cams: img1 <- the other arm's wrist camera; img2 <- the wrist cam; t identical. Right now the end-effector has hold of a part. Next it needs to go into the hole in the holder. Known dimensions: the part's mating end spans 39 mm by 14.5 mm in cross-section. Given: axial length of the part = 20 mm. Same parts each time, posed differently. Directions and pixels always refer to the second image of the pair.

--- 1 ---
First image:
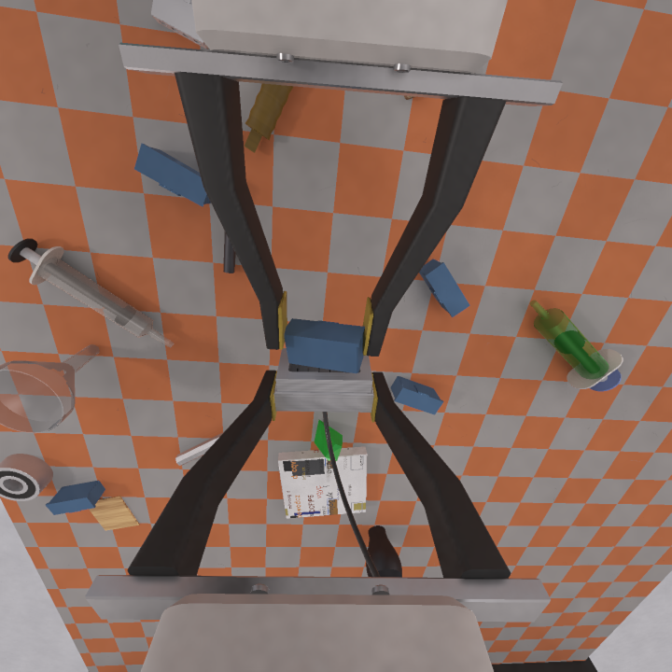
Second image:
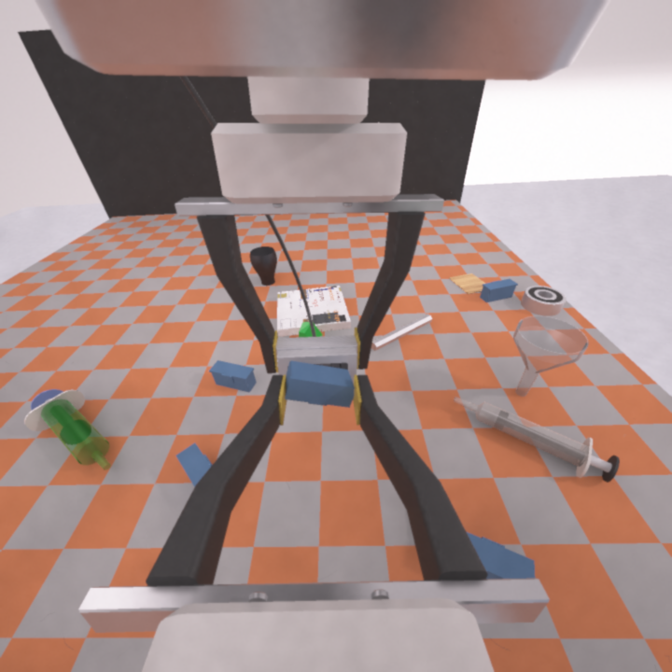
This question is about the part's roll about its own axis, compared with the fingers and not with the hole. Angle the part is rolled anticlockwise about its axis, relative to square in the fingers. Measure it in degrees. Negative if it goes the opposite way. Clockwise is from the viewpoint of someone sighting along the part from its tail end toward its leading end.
-16
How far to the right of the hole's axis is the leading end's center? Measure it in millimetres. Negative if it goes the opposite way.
-1
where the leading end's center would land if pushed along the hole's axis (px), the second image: [316, 370]

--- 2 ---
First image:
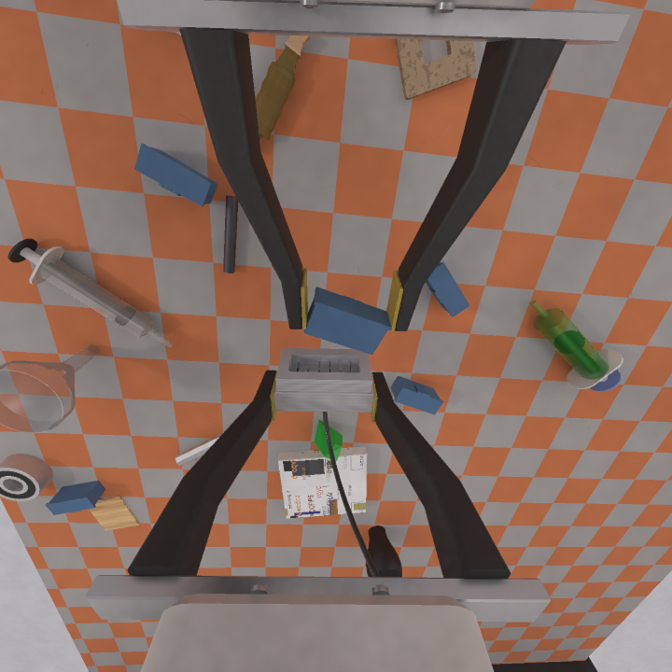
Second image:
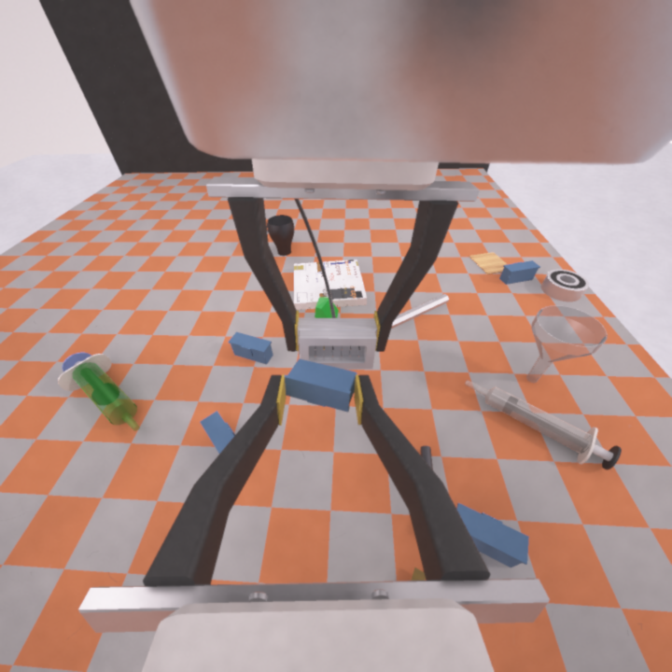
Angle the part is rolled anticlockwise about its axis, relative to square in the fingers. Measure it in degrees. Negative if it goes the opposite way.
0
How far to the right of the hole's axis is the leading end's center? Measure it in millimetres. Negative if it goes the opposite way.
-7
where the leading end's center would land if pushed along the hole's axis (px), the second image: [326, 357]

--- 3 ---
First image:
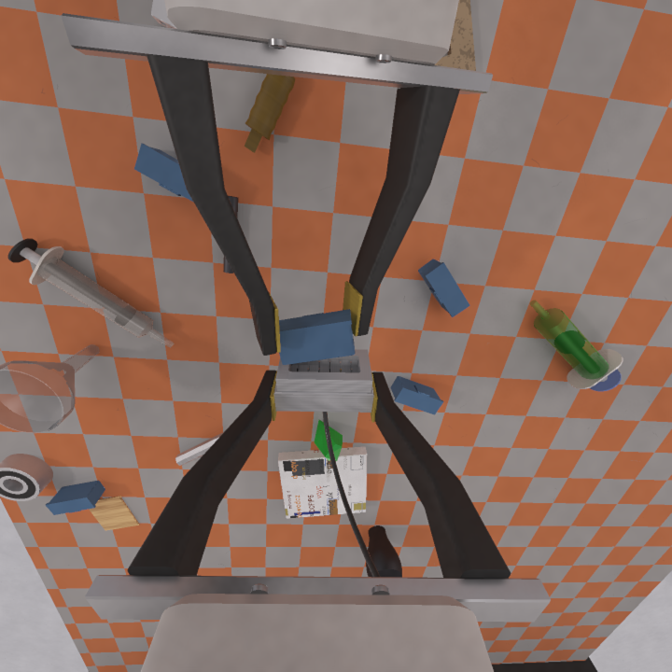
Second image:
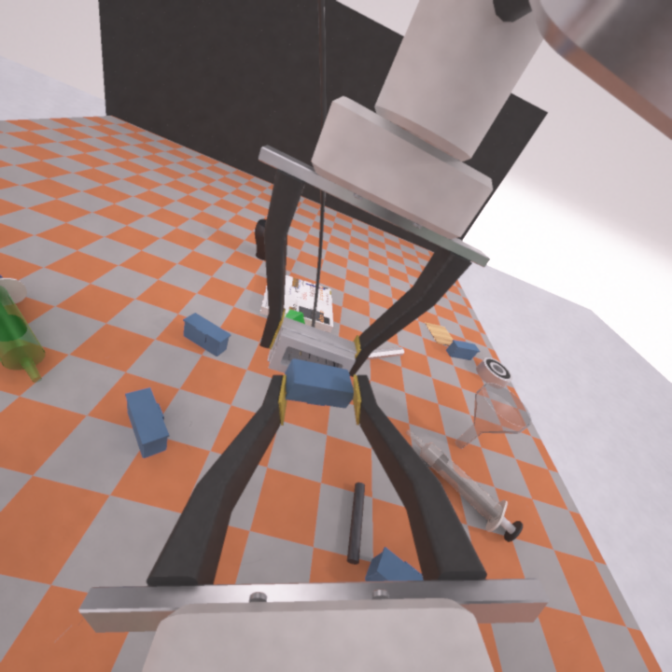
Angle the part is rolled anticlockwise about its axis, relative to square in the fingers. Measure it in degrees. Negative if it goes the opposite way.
-25
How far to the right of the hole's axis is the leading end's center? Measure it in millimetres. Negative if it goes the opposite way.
+3
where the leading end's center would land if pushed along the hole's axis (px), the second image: [316, 364]

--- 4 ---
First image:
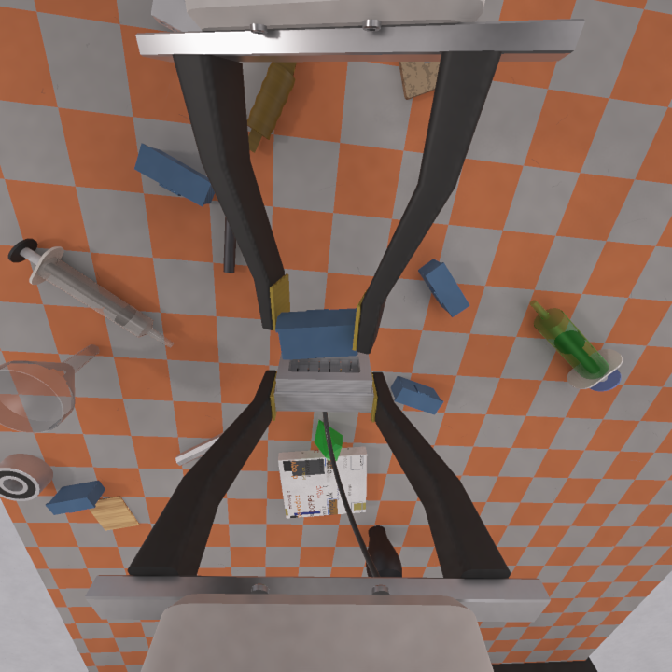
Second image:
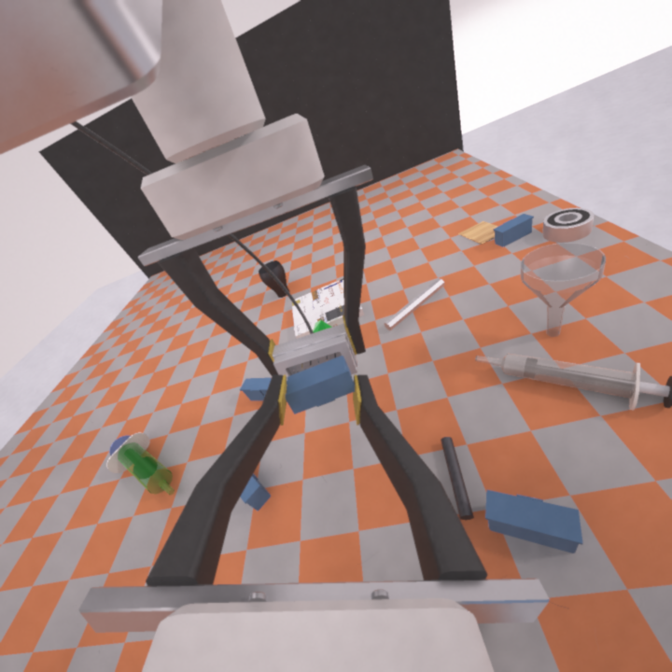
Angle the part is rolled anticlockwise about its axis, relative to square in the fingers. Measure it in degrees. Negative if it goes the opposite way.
+23
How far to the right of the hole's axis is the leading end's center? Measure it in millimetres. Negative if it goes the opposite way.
+2
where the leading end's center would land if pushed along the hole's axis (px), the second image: [318, 365]
